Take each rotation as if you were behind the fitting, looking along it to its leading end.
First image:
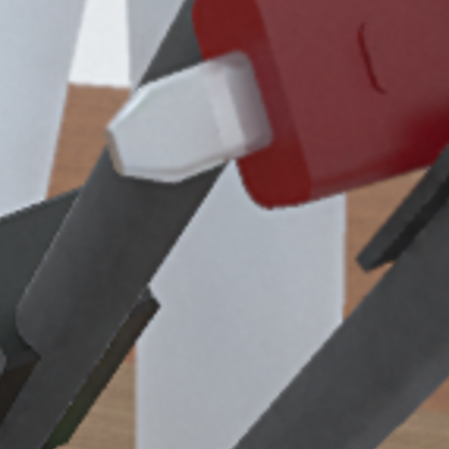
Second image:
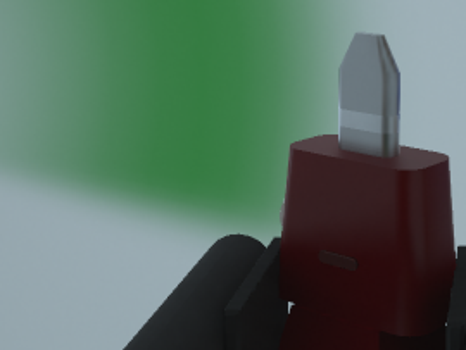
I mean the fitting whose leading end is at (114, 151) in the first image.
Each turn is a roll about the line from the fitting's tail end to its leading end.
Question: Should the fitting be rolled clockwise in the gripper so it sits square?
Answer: Yes
